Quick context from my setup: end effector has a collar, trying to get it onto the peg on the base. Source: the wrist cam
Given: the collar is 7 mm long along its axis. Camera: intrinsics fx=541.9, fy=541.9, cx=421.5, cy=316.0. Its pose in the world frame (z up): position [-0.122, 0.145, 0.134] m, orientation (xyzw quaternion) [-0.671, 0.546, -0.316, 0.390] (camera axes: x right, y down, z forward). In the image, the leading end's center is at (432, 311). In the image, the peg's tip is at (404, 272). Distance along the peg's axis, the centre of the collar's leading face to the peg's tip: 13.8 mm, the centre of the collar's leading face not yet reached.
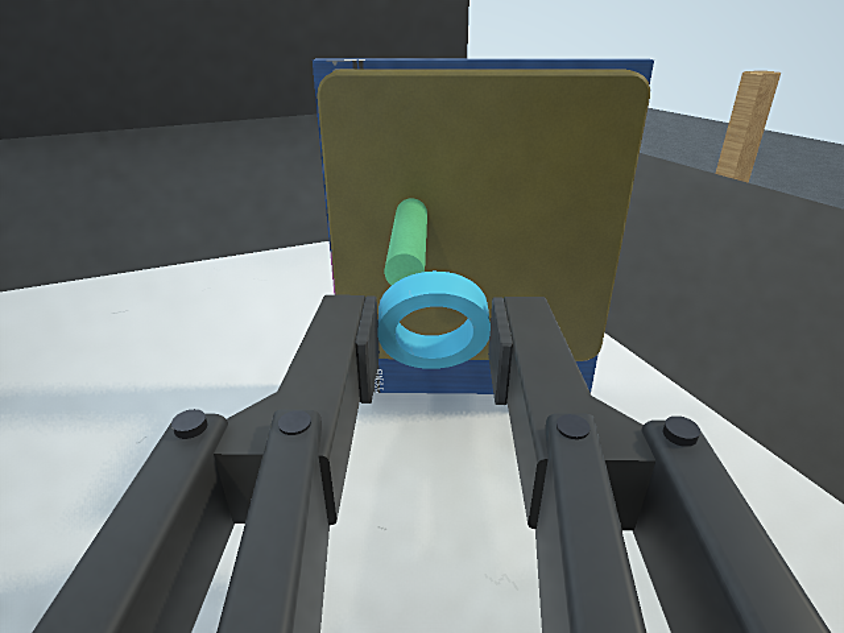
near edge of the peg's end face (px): (405, 253)
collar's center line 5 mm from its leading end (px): (433, 327)
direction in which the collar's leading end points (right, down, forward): [-0.03, -0.73, 0.69]
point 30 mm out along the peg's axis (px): (396, 337)
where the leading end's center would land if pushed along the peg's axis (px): (433, 283)
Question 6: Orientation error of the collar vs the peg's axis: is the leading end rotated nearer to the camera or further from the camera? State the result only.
nearer
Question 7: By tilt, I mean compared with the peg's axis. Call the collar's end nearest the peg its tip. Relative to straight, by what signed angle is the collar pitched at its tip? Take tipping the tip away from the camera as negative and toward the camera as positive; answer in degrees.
+17°
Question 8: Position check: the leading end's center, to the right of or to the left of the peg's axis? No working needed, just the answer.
right
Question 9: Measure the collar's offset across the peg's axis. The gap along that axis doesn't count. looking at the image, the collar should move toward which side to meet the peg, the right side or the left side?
the left side
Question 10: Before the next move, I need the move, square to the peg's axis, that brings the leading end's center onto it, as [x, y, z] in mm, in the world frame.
[-1.3, 6.9, 3.0]
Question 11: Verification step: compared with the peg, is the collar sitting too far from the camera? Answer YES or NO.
YES
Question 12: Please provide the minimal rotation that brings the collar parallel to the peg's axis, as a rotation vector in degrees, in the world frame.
[-3, 17, -3]
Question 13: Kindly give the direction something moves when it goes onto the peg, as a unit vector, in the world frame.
[0.98, 0.18, 0.00]
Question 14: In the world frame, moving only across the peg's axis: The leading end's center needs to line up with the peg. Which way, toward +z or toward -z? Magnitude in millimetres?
3 mm +z
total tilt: 17 degrees
